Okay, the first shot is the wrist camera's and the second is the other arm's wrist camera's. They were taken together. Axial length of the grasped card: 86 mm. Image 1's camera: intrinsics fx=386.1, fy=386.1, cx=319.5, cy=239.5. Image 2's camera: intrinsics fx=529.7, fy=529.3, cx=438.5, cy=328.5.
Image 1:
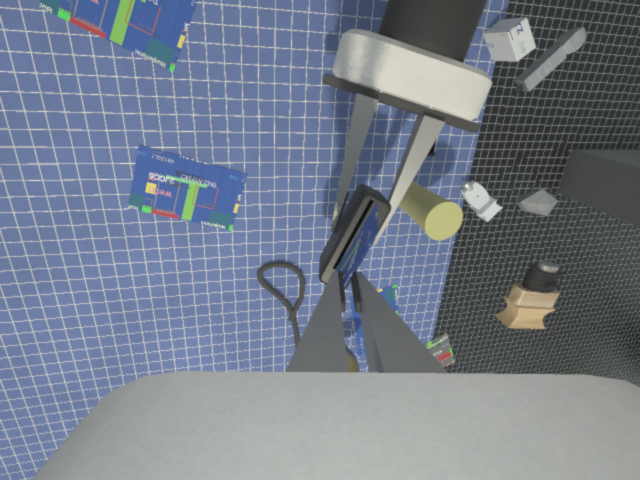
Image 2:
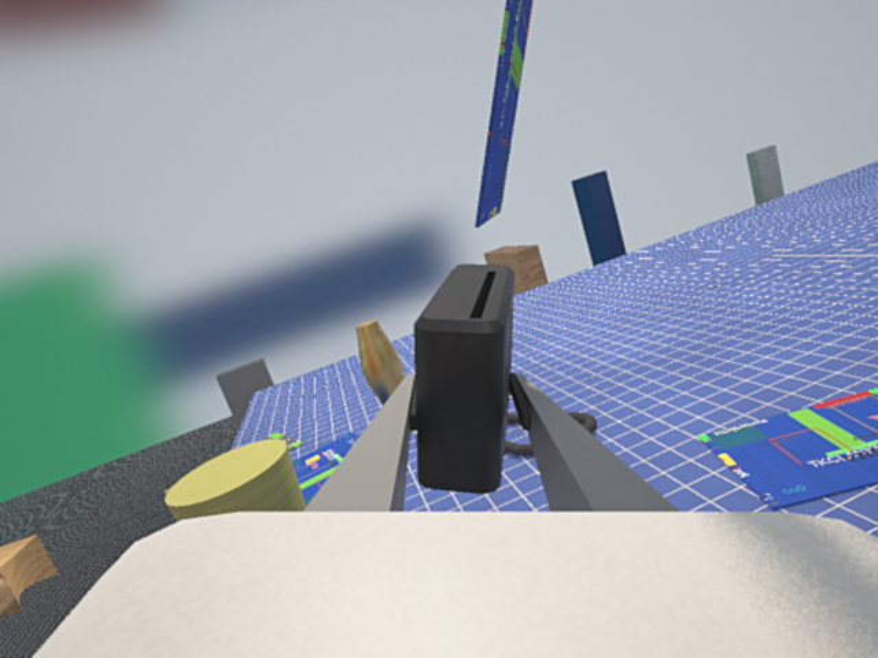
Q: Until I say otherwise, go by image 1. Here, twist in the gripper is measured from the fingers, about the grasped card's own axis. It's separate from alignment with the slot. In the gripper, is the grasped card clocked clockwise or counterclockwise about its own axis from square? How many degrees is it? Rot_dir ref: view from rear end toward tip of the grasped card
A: Clockwise, 29°

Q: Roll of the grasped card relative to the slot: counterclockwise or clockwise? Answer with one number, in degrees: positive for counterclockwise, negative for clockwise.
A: -2

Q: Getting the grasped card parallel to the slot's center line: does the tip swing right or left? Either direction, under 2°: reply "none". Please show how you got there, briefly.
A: Tip at [355, 239]
50 mm back along its center line: [349, 261]
If it were straight, that would be at [361, 264]
The difference has a component of 12.0 px left
At about 1.94 px/mm, that's 12.0 / 1.94 = 6.2 mm
Its rear end leans asin(6.2 / 50) = 7° that way, so its tip points right
Answer: Left

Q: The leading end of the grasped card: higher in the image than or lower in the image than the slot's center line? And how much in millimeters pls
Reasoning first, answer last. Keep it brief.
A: Tip at [355, 239], slot at [352, 235]
Gap along the axis ≈ 21.2 mm
Pushed straight in, it lands at [353, 230]
Its miss has a component of 4.5 px up in the image
Scale that way ≈ 1.39 px/mm
Offset = 4.5 / 1.39 = 3.2 mm
Answer: Higher, 3.2 mm

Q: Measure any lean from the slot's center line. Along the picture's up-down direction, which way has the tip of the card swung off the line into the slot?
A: Downward

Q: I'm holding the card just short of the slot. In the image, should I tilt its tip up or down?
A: Up
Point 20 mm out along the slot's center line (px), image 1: [354, 243]
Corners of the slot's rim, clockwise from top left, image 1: [370, 198], [374, 200], [335, 270], [332, 268]
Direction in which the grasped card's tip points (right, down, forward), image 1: [0.14, -0.24, 0.96]
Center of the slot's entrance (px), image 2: [485, 291]
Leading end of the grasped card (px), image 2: [490, 218]
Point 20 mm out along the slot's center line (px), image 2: [486, 221]
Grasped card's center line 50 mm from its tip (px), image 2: [520, 13]
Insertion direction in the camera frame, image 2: [0.01, 0.95, 0.31]
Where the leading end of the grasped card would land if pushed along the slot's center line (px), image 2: [488, 293]

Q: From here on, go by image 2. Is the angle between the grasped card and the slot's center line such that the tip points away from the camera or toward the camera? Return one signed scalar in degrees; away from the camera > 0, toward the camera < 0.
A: -1

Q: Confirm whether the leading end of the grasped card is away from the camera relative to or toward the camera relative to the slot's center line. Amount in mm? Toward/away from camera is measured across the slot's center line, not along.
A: Toward, 3.1 mm
